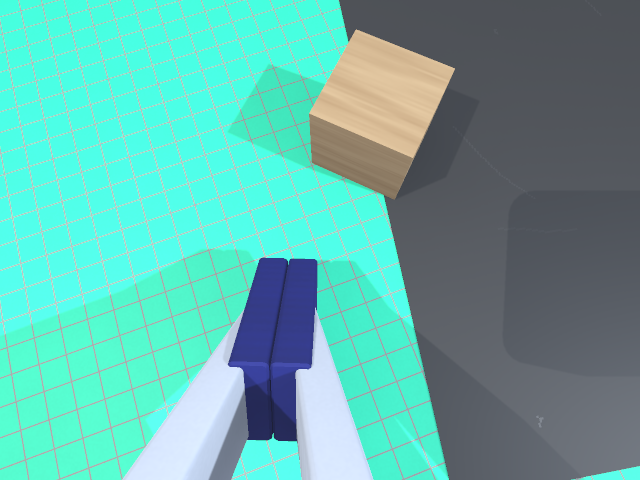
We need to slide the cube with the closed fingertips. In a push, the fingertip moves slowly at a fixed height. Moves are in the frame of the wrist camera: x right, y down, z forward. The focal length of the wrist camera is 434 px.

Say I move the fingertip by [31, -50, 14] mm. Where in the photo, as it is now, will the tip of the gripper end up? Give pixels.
[390, 124]

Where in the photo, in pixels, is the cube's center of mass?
[376, 120]

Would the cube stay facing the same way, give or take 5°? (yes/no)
no

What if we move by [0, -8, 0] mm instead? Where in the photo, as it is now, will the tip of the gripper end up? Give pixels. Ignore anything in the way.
[289, 263]

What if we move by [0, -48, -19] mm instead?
[283, 99]

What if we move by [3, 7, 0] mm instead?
[300, 317]
